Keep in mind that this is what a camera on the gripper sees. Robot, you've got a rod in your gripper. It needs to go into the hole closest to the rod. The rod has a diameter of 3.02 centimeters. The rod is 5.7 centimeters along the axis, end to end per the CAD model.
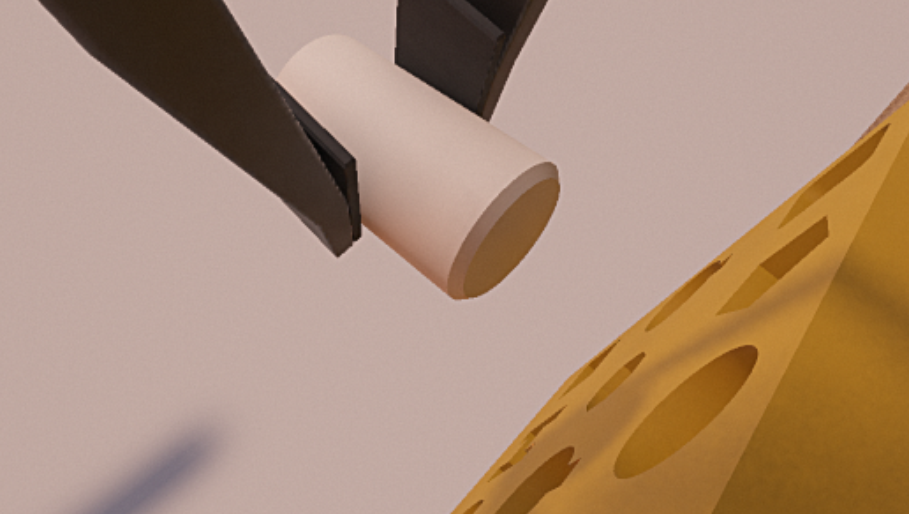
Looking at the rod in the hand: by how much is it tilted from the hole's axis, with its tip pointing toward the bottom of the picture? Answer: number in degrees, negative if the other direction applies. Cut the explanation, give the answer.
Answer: -5
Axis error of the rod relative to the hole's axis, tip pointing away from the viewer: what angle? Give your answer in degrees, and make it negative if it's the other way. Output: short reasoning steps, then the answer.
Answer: If it were straight, the rod would be seen about 98° from end-on
It's seen about 107° from end-on
Its back end leans 107 - 98 = 9° away from the viewer, so its tip points toward the viewer
Final answer: -9
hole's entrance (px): (681, 411)
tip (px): (512, 240)
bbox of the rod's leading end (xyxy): [463, 178, 559, 297]
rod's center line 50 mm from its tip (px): (334, 111)
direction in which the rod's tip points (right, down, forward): [0.68, 0.59, -0.44]
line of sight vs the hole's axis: 77 deg
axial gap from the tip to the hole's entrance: 39.8 mm
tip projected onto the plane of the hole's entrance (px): (697, 403)
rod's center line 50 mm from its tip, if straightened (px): (329, 79)
